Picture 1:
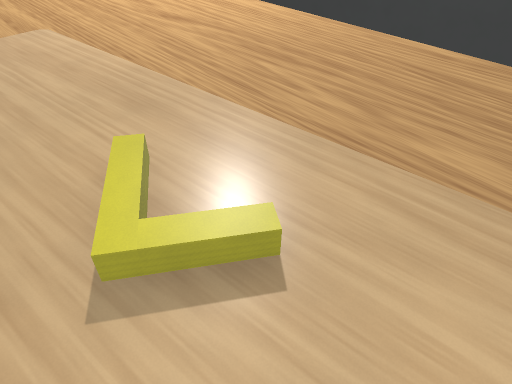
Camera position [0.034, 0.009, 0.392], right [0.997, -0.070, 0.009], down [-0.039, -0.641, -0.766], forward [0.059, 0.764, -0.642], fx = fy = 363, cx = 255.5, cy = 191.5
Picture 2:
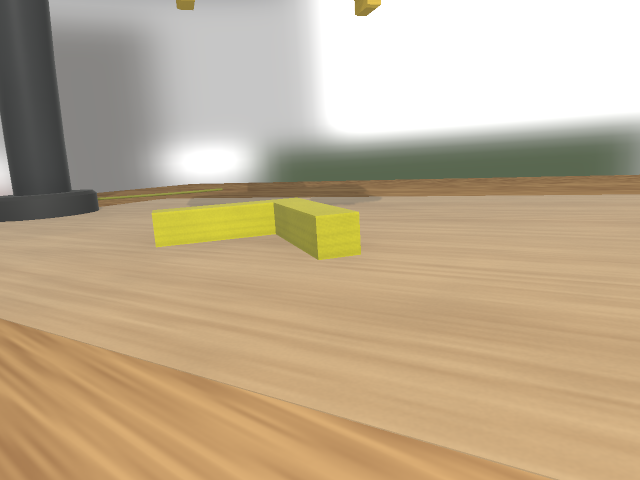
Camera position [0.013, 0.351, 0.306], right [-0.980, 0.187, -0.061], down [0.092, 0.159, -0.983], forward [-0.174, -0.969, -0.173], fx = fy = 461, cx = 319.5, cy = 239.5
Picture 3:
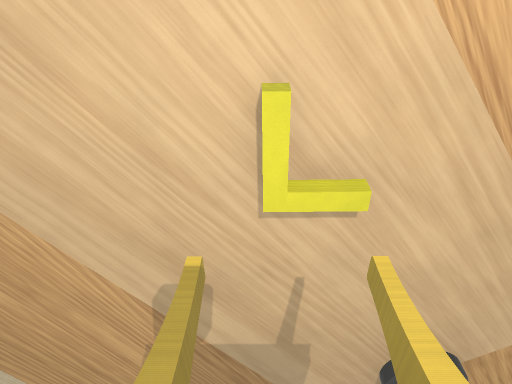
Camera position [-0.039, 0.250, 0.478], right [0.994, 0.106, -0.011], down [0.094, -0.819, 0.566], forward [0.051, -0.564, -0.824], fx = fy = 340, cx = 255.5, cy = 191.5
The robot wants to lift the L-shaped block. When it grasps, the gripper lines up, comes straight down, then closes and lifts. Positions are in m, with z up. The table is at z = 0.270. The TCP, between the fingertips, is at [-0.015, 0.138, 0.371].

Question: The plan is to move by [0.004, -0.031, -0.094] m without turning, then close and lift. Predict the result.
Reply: A finger hits the L-shaped block on the way in.

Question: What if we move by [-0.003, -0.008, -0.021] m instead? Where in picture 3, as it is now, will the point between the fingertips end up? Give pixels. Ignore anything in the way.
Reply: [275, 246]

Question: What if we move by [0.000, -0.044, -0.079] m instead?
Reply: [269, 226]
